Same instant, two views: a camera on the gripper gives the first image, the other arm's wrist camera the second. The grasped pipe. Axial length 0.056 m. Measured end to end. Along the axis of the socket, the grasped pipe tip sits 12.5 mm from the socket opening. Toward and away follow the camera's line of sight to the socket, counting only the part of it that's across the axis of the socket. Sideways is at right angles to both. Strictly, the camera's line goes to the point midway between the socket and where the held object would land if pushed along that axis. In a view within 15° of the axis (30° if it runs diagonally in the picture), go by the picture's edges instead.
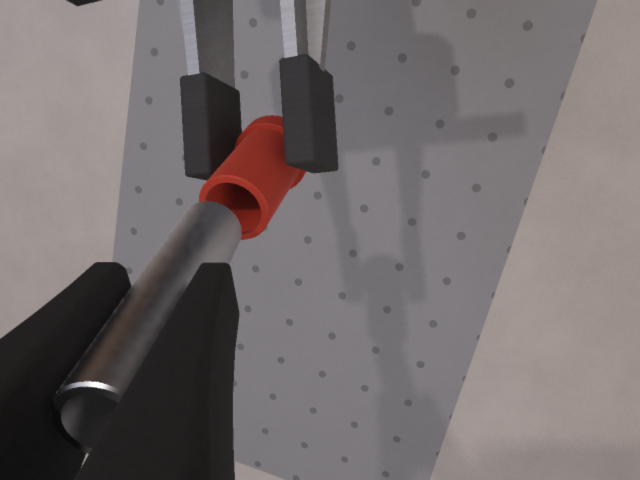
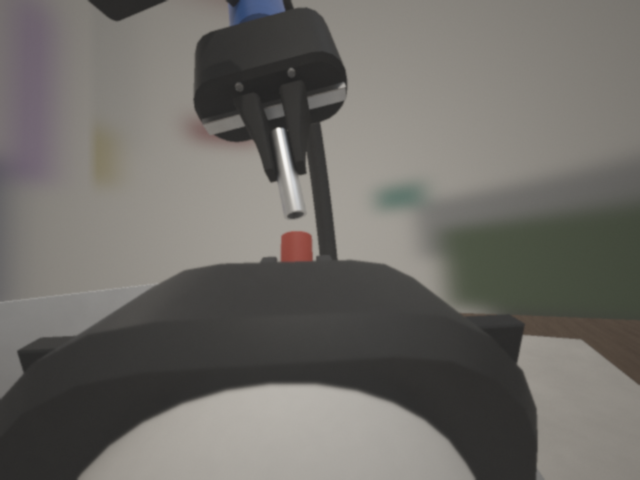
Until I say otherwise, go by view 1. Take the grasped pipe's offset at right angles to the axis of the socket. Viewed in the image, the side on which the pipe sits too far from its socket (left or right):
Left

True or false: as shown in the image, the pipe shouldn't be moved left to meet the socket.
True

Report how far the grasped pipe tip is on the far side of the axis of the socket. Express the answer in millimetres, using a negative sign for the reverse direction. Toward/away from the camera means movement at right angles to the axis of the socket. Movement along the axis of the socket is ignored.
-2

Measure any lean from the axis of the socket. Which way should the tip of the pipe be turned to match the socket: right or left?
Right

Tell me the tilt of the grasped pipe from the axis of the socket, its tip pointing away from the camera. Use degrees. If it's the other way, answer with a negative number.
+10

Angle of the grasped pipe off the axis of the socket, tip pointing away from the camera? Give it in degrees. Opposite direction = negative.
+10

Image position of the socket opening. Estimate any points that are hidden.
(233, 209)

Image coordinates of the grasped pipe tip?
(210, 229)

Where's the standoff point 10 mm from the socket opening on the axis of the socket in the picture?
(216, 231)

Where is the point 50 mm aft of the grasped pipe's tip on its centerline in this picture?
(118, 390)

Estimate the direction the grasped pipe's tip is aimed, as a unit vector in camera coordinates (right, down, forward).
[0.09, -0.46, 0.88]

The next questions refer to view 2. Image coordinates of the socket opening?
(296, 236)

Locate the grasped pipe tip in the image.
(295, 215)

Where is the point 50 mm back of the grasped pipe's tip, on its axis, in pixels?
(280, 143)

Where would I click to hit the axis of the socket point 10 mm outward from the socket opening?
(296, 220)

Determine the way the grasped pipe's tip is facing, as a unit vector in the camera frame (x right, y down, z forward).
[0.21, 0.94, -0.28]

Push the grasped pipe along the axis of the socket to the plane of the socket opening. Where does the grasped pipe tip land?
(295, 235)

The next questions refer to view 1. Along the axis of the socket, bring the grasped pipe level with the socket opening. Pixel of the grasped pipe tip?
(232, 201)

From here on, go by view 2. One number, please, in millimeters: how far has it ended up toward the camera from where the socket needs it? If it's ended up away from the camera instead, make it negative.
+2 mm

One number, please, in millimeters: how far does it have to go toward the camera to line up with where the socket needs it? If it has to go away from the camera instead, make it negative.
-2 mm
